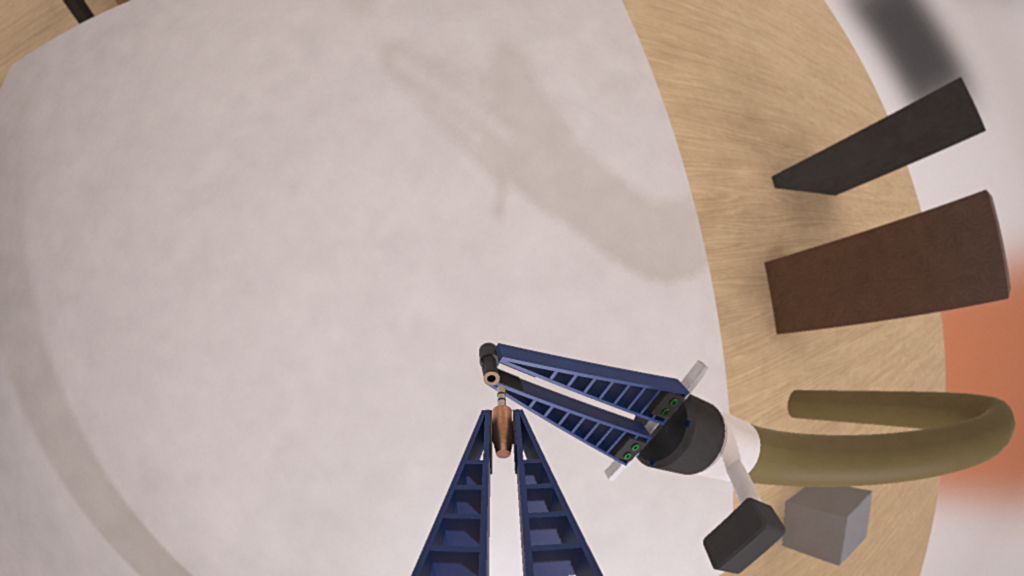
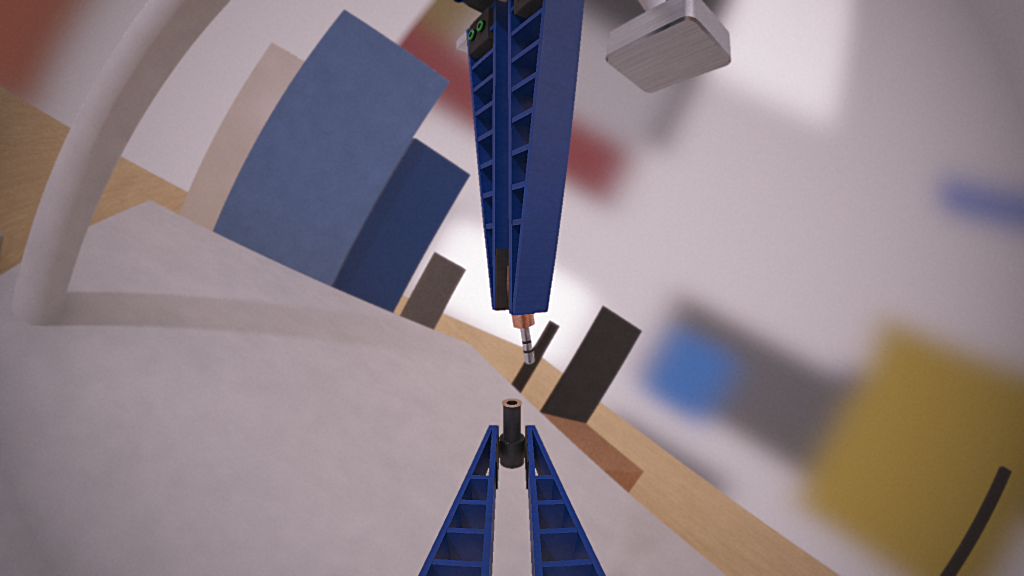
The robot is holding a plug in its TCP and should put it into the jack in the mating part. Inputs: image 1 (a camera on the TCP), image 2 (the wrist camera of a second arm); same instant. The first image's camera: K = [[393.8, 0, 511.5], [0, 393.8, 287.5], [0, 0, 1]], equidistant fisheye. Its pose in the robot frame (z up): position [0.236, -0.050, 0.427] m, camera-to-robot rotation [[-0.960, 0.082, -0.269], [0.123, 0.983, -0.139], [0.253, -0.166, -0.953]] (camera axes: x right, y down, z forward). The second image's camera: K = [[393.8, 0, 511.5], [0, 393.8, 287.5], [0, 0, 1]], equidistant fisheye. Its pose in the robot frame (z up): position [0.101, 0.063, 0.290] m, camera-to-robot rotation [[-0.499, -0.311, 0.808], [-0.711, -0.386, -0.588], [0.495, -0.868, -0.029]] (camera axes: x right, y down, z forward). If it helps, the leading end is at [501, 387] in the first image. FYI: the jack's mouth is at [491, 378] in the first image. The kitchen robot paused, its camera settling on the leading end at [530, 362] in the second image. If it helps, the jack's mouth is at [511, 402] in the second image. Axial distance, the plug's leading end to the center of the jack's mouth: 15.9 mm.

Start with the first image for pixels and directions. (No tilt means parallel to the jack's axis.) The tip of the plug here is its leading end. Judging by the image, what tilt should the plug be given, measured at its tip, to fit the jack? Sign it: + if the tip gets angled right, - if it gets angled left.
-4.3°
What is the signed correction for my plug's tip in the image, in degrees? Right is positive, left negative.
-4.3°
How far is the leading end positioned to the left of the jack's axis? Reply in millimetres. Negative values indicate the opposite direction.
-3.7
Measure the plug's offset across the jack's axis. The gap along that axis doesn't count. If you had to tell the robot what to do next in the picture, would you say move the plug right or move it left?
I'd say move it left.
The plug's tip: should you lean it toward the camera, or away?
away
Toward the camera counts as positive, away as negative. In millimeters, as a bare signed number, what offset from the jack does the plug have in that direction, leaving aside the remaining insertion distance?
5.2
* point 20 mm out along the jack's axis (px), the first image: [494, 404]
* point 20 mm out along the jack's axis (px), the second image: [511, 351]
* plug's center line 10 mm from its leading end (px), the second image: [525, 336]
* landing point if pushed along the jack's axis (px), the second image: [529, 402]
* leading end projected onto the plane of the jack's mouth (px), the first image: [498, 368]
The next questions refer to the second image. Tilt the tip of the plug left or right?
Left
